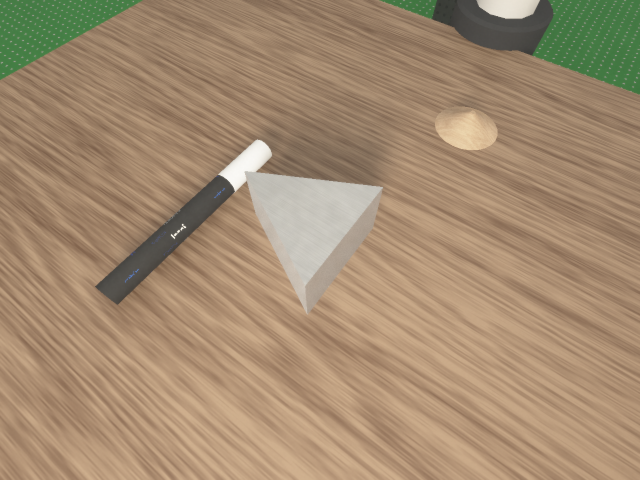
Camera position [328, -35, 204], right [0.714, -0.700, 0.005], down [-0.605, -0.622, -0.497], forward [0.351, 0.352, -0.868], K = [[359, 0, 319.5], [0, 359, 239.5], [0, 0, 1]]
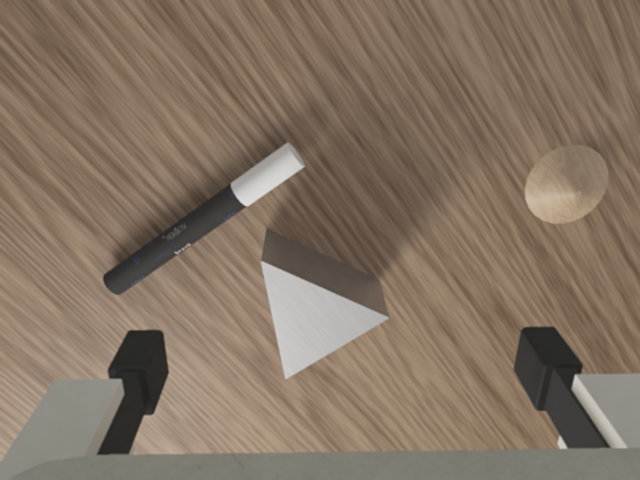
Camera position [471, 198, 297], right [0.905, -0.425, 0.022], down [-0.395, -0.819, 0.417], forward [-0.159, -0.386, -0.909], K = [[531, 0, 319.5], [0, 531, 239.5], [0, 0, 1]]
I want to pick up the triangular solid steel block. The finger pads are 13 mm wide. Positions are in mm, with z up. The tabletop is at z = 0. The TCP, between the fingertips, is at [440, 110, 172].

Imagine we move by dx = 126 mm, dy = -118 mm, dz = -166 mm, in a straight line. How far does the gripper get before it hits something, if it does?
All the way
